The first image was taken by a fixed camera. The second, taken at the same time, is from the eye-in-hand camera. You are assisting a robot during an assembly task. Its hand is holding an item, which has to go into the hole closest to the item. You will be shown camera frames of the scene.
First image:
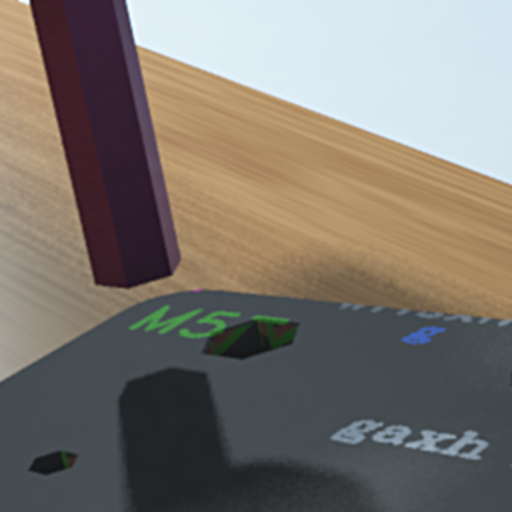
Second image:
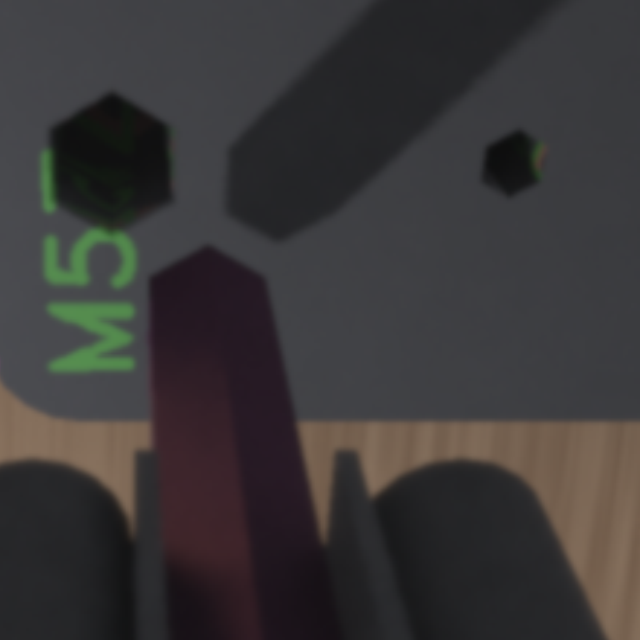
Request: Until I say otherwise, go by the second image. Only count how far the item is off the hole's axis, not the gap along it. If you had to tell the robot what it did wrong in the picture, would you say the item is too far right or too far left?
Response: I'd say it's too far right.
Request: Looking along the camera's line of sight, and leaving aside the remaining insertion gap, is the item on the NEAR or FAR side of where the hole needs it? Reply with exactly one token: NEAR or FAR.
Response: FAR
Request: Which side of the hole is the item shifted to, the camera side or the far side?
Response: The far side, 11.4 mm.
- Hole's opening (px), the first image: x=250, y=338
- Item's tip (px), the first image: x=138, y=272
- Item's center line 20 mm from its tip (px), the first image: x=110, y=149
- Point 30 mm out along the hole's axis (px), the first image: x=212, y=154
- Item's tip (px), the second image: x=205, y=308
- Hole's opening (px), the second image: x=113, y=164
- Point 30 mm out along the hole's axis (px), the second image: x=112, y=265
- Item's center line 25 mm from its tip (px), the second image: x=218, y=415
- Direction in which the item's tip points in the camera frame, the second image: [0.01, -0.57, 0.82]
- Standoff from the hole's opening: 14.3 mm
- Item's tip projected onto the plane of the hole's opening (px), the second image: x=199, y=259
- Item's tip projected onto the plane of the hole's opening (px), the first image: x=157, y=355
